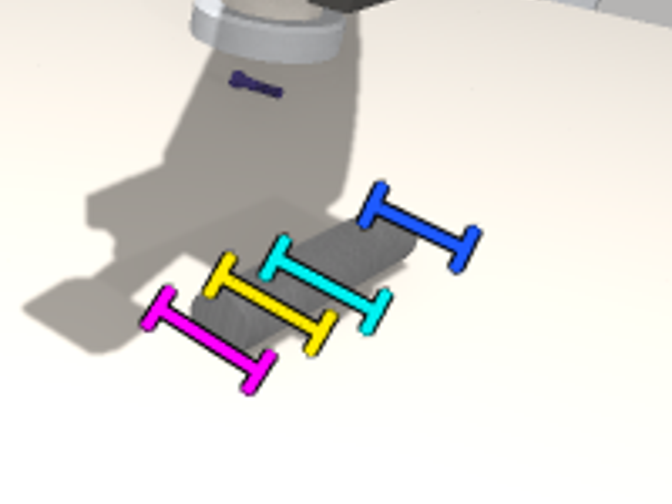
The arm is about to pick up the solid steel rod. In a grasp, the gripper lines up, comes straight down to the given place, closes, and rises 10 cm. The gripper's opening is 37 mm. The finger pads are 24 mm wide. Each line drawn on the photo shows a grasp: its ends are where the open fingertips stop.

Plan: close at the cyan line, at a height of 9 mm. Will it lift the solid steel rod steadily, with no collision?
Yes
